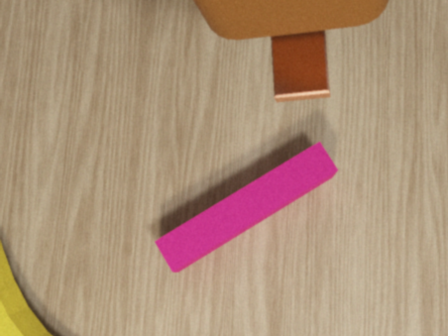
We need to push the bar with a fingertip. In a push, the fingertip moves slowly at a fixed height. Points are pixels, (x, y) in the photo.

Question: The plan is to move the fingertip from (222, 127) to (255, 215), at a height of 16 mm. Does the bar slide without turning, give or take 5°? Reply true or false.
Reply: false
